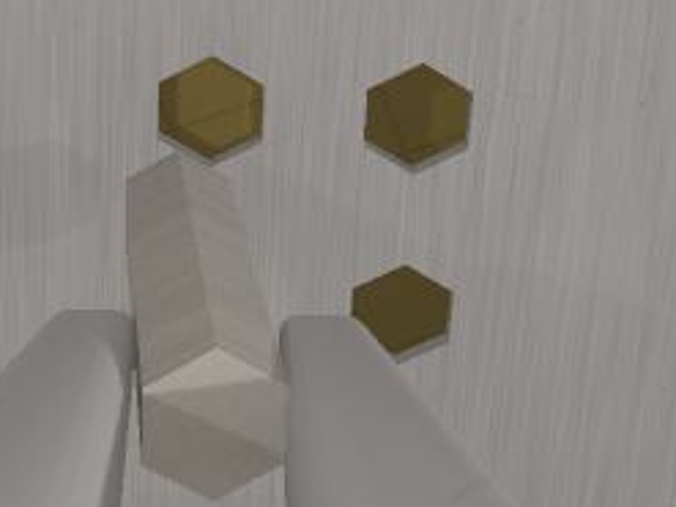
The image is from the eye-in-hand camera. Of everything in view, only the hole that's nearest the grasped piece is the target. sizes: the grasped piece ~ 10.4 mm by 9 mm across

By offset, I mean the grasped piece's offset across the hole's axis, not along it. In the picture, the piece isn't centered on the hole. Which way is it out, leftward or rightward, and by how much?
Leftward, 2.6 mm

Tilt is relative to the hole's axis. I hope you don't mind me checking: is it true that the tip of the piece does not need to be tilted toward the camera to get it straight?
No

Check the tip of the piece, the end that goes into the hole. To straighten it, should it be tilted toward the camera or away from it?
Toward the camera

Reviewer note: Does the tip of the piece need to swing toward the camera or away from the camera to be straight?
The tip needs to swing 7° toward the camera.

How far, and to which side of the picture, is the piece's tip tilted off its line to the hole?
5° to the left

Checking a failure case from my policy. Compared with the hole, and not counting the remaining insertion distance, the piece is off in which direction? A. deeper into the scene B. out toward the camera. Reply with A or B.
A

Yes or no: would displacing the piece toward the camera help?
Yes
